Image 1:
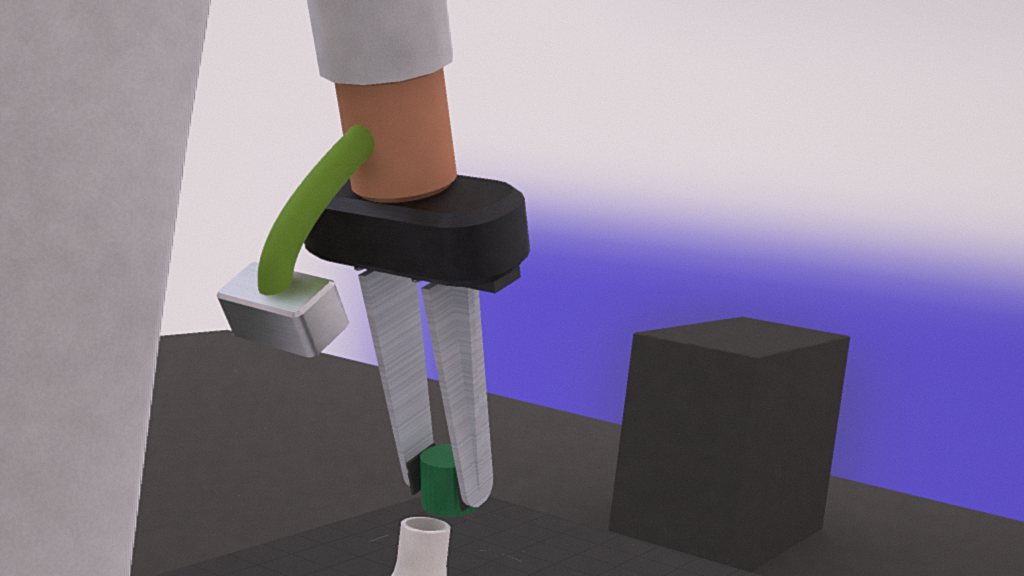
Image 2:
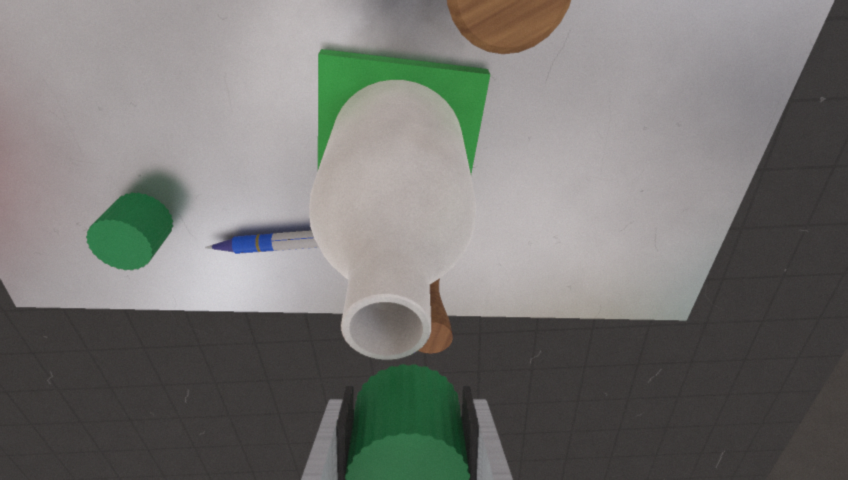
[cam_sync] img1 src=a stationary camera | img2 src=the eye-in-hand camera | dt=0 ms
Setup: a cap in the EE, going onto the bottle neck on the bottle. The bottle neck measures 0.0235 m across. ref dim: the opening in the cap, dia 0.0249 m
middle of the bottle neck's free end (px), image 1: (425, 524)
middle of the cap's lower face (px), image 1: (451, 503)
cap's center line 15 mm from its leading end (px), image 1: (450, 475)
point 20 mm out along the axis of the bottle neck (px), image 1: (430, 483)
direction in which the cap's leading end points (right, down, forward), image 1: [0.02, 0.96, 0.27]
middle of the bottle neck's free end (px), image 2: (386, 329)
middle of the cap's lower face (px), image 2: (407, 407)
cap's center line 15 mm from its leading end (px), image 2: (407, 447)
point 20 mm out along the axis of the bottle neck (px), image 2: (382, 391)
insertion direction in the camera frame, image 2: [-0.02, -0.56, 0.82]
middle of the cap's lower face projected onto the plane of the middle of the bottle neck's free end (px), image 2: (407, 394)
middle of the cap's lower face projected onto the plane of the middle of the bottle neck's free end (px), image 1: (450, 511)

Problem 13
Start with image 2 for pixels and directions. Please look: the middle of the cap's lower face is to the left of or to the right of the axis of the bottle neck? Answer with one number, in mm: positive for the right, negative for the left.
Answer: +6.5

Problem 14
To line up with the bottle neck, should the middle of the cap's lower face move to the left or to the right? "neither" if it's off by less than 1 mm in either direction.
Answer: left

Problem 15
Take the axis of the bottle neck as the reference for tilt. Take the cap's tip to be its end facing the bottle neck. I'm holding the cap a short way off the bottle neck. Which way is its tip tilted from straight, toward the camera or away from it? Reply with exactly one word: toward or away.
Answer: away

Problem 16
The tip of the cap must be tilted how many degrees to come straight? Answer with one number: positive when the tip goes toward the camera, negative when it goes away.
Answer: +12°

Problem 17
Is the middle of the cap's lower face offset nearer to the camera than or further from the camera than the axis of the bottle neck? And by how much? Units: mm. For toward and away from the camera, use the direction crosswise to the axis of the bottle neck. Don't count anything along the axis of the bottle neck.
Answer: further, 25.9 mm

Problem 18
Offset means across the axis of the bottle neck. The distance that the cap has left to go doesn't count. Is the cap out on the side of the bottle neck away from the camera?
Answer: Yes

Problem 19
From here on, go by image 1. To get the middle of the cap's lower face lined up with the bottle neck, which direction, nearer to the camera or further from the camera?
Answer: nearer

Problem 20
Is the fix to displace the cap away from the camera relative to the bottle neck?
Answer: No
